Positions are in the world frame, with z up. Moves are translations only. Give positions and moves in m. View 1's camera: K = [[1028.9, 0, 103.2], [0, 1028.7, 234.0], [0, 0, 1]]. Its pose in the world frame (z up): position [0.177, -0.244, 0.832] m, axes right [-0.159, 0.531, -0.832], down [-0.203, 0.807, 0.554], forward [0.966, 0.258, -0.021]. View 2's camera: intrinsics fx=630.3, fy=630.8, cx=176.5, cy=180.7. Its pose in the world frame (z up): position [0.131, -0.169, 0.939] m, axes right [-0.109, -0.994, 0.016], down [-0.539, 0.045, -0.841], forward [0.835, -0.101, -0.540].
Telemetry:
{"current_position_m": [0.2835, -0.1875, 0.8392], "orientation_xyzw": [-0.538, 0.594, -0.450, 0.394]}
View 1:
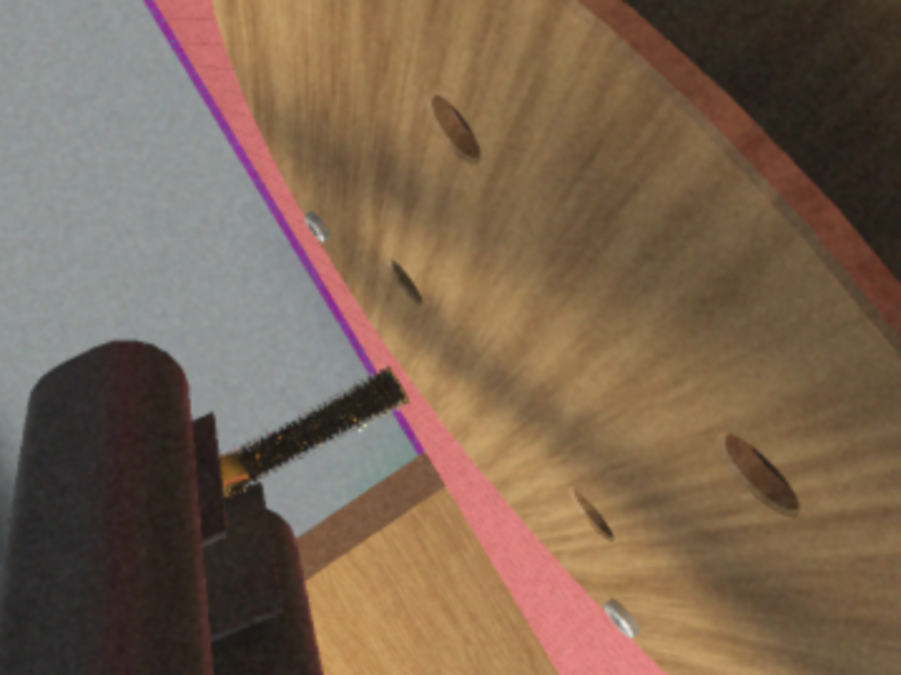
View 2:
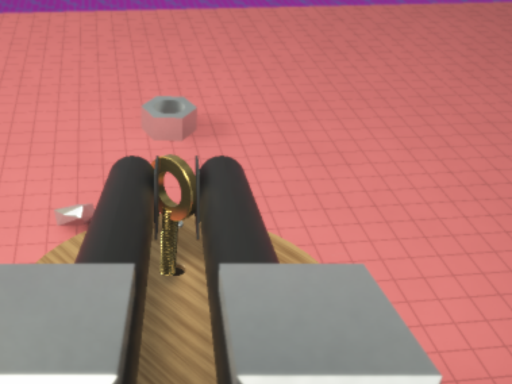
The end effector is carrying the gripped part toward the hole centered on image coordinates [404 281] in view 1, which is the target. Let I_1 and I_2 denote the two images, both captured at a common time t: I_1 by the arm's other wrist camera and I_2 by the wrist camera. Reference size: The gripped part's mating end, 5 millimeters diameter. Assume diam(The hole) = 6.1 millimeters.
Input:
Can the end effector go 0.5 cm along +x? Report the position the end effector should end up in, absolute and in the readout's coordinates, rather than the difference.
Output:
[0.2885, -0.1875, 0.8392]
